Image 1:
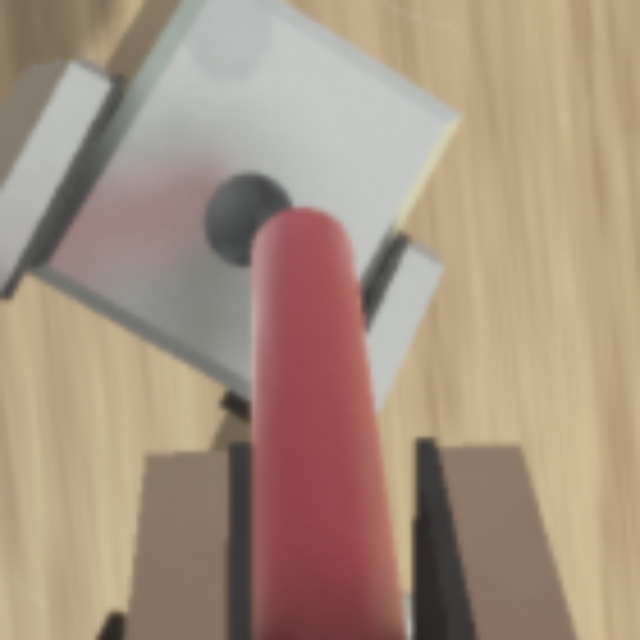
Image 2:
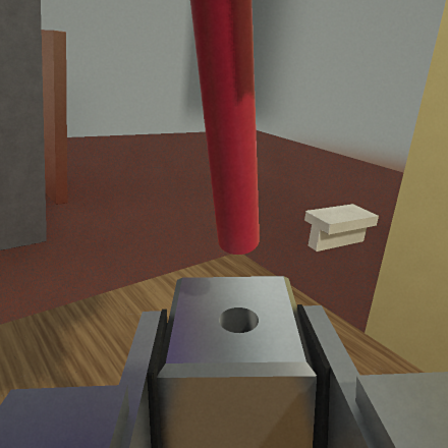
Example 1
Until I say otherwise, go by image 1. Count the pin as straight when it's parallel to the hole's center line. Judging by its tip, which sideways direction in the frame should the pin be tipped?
Left
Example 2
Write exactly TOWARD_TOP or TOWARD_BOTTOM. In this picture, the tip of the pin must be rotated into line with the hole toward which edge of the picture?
TOWARD_BOTTOM
